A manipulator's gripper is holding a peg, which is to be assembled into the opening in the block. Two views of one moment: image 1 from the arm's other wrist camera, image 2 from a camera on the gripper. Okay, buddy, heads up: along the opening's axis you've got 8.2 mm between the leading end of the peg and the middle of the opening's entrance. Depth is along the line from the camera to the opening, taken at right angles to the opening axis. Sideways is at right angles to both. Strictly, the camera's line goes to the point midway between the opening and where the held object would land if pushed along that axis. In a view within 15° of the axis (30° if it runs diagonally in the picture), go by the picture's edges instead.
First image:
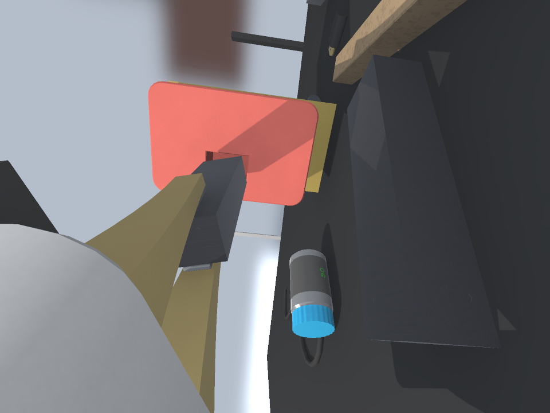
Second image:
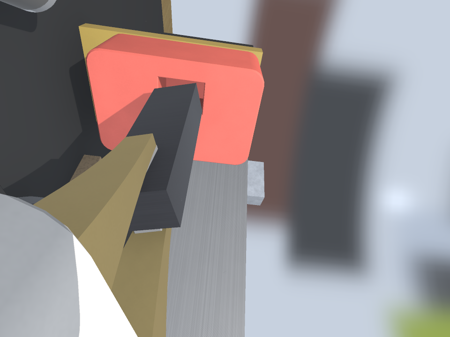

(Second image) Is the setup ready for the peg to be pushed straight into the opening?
No. Roll the peg 16° clockwise, as seen from its tail end. Then slide it straight in.
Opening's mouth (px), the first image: (226, 169)
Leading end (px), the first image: (225, 172)
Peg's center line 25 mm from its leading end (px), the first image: (220, 180)
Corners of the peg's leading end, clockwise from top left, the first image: (203, 161), (241, 155), (246, 182), (209, 187)
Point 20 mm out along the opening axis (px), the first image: (223, 175)
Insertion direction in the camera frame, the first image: [-0.02, -0.40, 0.92]
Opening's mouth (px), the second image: (180, 96)
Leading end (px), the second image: (178, 100)
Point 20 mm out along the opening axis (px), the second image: (176, 107)
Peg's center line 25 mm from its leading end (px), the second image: (173, 115)
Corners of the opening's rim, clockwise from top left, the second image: (157, 77), (204, 83), (201, 114), (158, 108)
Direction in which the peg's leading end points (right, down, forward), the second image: [0.02, -0.62, 0.78]
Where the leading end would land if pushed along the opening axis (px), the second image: (180, 95)
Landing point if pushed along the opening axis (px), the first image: (226, 169)
